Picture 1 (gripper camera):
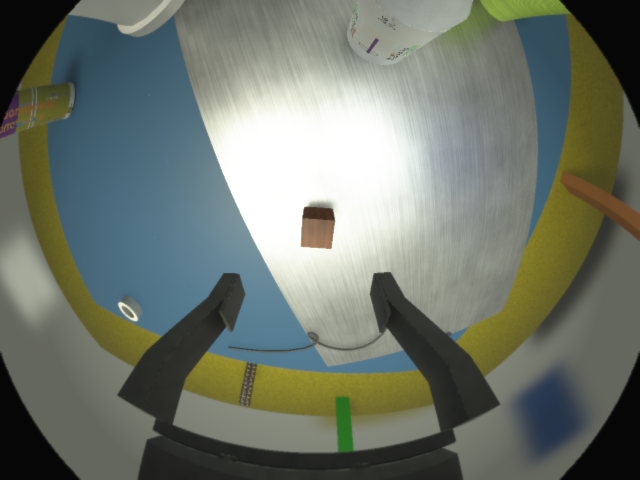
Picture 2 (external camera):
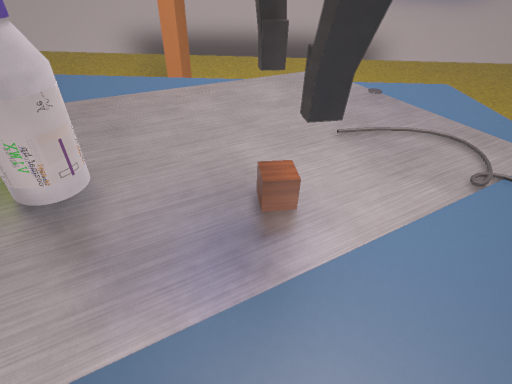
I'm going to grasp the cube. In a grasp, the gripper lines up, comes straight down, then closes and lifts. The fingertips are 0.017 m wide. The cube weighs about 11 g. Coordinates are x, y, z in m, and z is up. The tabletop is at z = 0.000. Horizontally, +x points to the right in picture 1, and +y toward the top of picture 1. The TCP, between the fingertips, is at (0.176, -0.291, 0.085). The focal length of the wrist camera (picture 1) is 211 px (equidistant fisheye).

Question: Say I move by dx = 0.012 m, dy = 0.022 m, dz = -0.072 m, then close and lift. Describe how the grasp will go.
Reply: It slips out as the fingers close.
